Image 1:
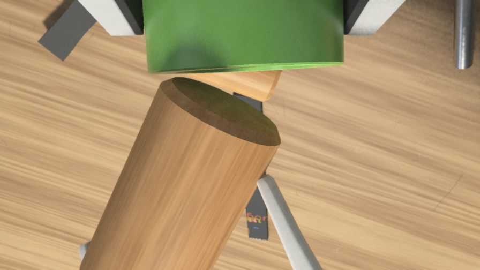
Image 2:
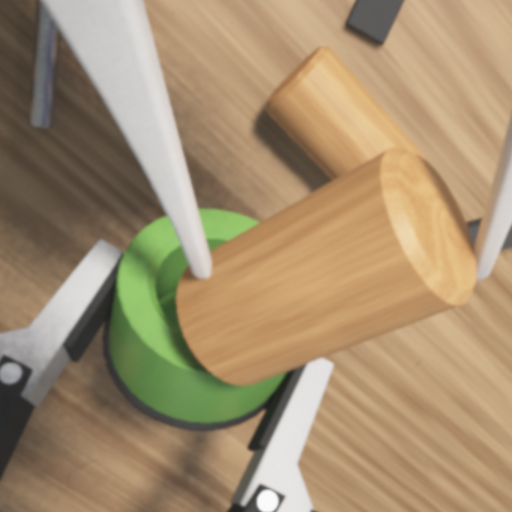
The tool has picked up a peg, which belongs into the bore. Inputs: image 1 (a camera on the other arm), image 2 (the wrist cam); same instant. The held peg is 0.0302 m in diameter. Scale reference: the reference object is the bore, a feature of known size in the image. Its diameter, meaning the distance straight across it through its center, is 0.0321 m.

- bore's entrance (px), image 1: (245, 69)
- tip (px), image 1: (226, 103)
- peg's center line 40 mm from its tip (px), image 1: (156, 244)
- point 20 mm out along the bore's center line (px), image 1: (249, 146)
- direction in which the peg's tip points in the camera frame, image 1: [0.44, -0.86, -0.26]
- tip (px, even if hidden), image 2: (225, 321)
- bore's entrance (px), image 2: (223, 285)
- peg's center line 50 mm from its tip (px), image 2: (418, 230)
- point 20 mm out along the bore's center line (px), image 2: (244, 235)
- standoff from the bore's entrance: 7.7 mm
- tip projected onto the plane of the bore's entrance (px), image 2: (218, 338)
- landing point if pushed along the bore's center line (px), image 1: (224, 69)

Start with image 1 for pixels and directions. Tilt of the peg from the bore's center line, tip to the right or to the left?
right

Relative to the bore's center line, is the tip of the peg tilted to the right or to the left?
right

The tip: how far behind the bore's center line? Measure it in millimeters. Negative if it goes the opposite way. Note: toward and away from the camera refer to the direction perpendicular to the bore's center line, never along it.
-14.0

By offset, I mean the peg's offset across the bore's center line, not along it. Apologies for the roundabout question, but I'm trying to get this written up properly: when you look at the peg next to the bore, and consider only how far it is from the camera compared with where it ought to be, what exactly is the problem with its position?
It's too close to the camera

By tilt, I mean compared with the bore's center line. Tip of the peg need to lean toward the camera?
No

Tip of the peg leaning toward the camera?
Yes

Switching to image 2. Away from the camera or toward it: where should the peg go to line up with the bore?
Away from it
